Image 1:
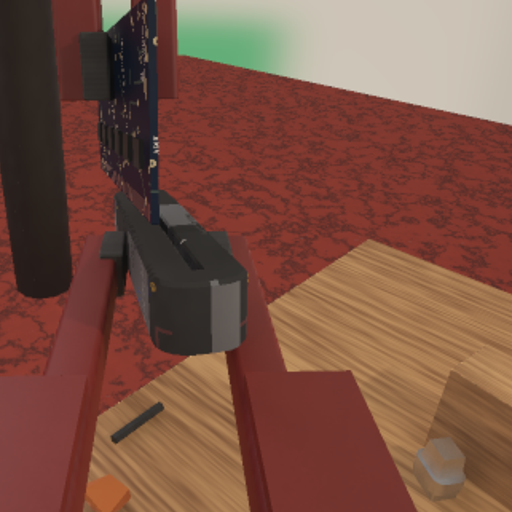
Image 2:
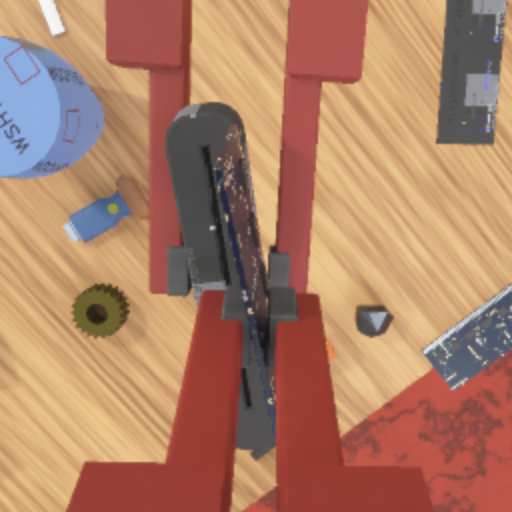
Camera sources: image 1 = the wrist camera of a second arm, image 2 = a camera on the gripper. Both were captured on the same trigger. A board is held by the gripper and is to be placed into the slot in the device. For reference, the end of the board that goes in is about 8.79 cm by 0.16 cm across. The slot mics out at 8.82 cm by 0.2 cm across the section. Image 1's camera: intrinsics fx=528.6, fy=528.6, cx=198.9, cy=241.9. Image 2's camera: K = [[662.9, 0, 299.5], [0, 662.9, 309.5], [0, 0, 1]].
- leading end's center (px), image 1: (121, 188)
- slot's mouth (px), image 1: (163, 223)
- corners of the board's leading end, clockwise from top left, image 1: (101, 169), (106, 168), (157, 222), (149, 222)
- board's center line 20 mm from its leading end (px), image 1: (119, 112)
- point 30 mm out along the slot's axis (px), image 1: (159, 120)
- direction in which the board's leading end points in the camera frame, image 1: [-0.01, 0.96, 0.26]
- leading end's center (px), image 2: (265, 279)
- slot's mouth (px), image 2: (229, 290)
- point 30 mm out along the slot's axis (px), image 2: (222, 339)
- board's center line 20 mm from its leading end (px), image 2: (263, 312)
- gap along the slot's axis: 12 mm
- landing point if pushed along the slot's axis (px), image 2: (266, 262)
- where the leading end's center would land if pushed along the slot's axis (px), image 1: (124, 233)
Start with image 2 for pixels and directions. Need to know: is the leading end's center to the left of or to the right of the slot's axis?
right
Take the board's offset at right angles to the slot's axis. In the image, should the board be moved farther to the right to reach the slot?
No
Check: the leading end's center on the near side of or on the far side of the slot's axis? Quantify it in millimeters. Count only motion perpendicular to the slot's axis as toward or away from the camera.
near side, 10 mm
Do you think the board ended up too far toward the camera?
Yes
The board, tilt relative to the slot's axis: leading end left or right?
right
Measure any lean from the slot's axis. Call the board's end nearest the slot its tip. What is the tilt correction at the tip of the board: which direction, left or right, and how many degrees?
Left, 2°
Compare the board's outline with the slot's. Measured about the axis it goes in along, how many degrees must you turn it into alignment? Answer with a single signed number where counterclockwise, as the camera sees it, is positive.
-3 degrees
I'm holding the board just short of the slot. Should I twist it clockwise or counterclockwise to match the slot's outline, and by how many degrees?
Clockwise, 3 degrees.
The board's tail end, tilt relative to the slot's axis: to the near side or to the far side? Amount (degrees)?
0°
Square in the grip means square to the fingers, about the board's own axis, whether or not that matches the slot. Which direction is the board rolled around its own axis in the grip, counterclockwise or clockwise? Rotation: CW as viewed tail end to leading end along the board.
counterclockwise
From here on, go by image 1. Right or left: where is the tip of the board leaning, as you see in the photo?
left
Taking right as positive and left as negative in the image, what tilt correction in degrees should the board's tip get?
2°
